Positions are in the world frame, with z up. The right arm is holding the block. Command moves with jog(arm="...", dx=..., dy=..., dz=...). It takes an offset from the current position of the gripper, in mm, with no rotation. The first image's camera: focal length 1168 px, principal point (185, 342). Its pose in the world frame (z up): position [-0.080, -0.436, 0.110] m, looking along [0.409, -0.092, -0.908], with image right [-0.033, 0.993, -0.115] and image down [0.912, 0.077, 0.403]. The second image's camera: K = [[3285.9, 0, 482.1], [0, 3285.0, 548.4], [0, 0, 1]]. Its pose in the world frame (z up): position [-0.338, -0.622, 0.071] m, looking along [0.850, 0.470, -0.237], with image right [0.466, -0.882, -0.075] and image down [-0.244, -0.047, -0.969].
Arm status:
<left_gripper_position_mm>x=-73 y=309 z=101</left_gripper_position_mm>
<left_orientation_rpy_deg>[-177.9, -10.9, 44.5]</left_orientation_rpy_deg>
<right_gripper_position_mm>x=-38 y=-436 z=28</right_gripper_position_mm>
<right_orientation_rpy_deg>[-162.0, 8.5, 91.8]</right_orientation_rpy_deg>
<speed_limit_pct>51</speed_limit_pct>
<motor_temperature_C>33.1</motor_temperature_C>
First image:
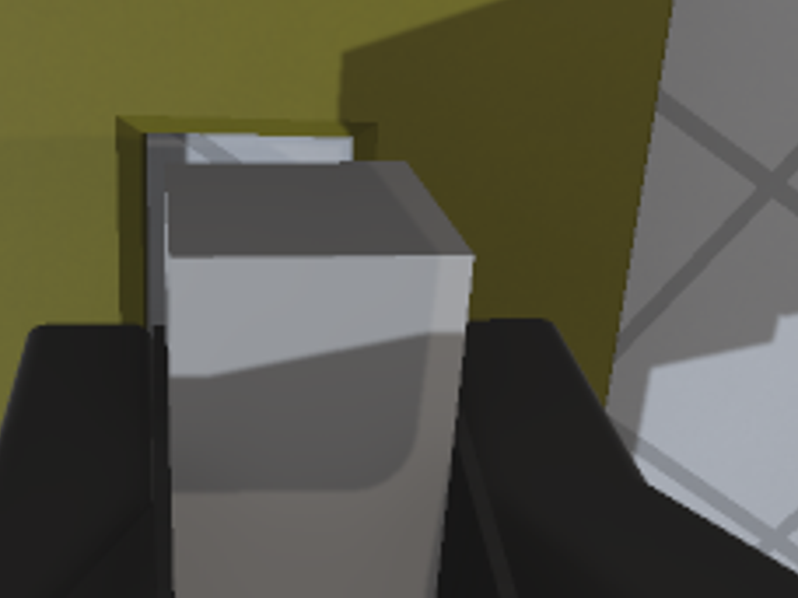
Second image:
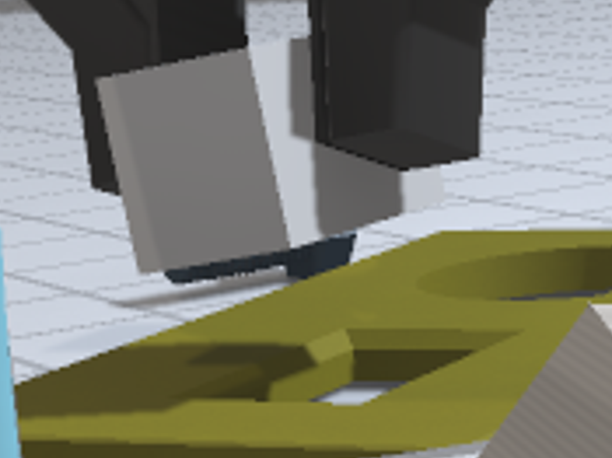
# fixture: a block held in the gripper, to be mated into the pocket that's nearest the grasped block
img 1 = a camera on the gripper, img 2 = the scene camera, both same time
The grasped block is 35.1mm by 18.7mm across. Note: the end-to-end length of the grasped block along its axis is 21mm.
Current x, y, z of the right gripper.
x=-38 y=-436 z=28
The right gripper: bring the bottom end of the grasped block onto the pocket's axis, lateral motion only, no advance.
jog(arm="right", dx=3, dy=-4, dz=0)
